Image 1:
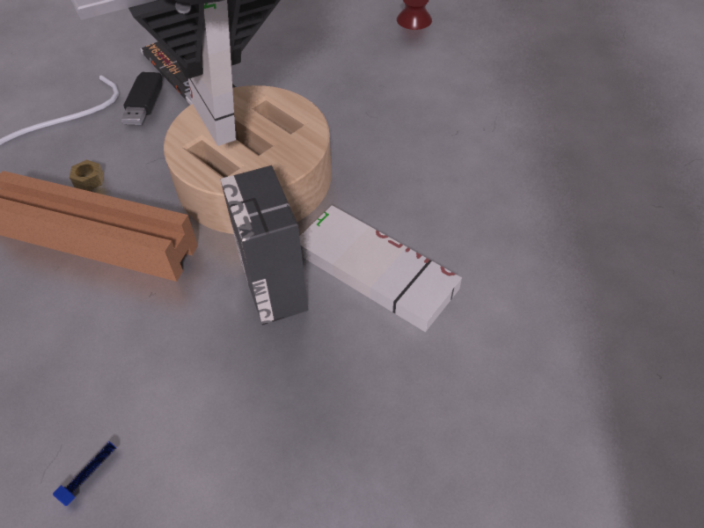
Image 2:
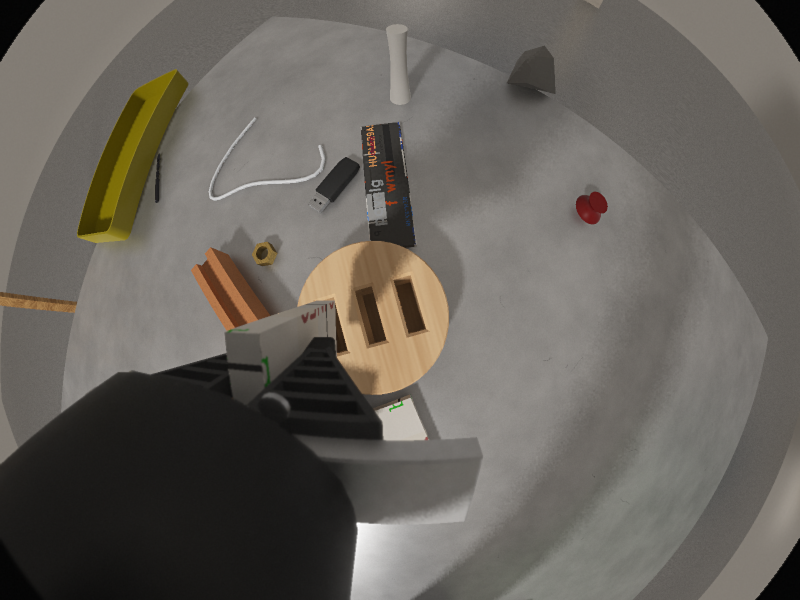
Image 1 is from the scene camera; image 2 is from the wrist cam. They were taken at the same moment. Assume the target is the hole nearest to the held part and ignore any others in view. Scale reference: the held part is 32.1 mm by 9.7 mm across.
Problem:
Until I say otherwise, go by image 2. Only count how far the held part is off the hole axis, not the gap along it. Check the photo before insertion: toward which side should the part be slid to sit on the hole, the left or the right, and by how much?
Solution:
The left, 4.1 mm

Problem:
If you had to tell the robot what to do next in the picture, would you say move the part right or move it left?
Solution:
I'd say move it left.

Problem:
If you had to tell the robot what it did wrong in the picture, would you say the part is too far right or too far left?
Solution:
I'd say it's too far right.

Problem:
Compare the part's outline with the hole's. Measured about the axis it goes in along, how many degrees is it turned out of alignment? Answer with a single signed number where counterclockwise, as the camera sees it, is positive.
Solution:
-16 degrees

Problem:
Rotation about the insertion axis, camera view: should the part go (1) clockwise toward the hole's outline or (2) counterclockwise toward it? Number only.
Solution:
2

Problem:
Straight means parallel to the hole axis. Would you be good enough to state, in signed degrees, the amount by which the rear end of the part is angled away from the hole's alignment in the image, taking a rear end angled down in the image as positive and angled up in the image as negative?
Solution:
+10°

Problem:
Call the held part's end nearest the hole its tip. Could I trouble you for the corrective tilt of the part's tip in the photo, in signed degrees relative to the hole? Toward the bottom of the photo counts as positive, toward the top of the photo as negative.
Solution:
+10°

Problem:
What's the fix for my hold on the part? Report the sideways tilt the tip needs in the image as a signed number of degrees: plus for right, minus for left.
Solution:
3°

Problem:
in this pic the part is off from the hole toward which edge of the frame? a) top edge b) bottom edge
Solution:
b

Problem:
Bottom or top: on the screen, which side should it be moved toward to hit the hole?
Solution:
top
